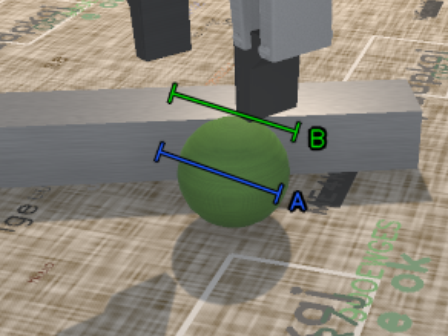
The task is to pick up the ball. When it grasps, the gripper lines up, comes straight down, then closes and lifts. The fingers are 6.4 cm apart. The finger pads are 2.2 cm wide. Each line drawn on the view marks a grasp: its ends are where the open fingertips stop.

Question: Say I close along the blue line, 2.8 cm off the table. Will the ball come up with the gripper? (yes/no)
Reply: yes
